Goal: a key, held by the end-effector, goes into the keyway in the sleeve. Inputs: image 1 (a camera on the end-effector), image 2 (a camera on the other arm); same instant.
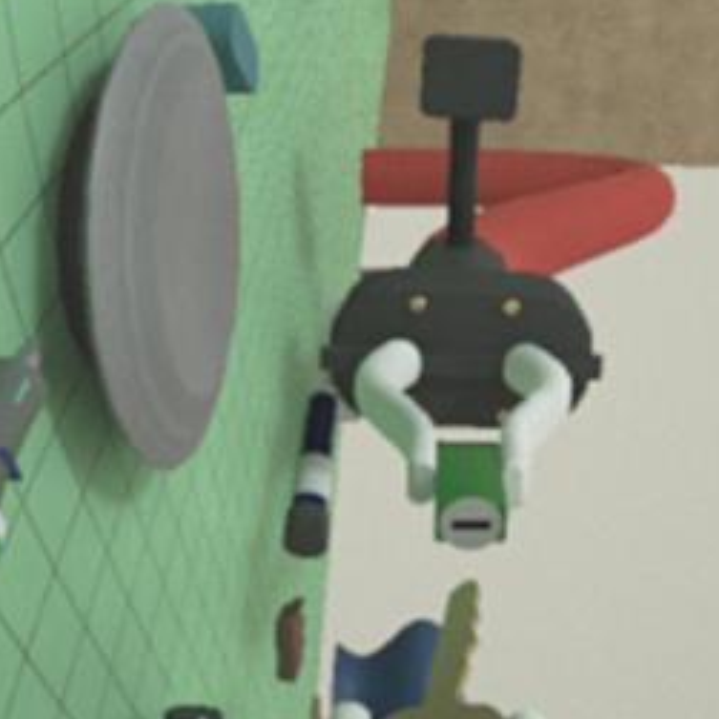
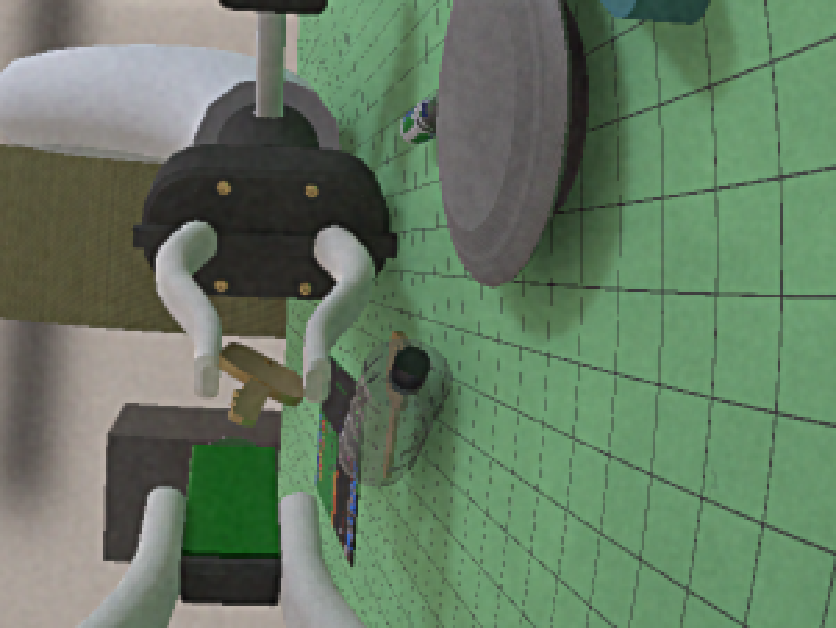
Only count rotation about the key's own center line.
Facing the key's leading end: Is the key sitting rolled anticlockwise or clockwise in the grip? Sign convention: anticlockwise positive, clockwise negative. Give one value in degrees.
-26
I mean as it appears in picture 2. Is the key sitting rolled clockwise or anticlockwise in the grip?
Clockwise
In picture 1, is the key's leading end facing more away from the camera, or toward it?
Away
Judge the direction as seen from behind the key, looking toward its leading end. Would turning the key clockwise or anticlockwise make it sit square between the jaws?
Clockwise
